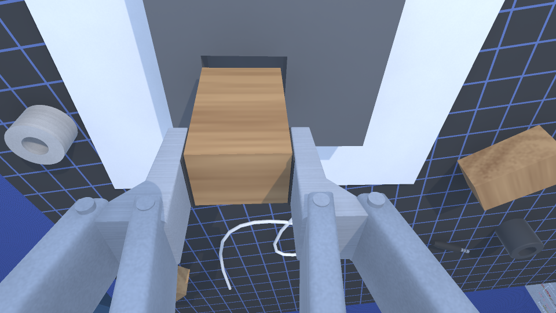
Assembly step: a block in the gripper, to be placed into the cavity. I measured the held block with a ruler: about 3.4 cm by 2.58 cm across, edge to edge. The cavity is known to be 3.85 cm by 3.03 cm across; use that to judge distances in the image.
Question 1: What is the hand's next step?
It's lined up and straight, so push it straight in.
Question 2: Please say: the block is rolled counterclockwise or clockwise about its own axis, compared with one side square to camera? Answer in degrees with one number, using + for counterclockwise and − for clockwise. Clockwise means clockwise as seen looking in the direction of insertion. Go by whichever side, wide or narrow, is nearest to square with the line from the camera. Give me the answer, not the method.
4
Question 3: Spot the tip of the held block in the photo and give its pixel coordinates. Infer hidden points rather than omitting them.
(242, 93)
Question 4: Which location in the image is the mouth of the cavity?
(245, 85)
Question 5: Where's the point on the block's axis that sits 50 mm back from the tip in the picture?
(240, 172)
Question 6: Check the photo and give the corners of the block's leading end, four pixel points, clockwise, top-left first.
(202, 67), (280, 67), (278, 115), (208, 115)
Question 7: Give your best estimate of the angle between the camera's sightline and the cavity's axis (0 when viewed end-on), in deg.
31 degrees
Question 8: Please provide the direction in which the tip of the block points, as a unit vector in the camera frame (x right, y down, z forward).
[-0.06, -0.70, 0.71]
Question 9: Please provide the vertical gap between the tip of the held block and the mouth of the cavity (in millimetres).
6 mm
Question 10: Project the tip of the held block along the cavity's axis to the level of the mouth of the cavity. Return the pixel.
(243, 85)
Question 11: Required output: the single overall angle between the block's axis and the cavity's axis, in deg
1 degree
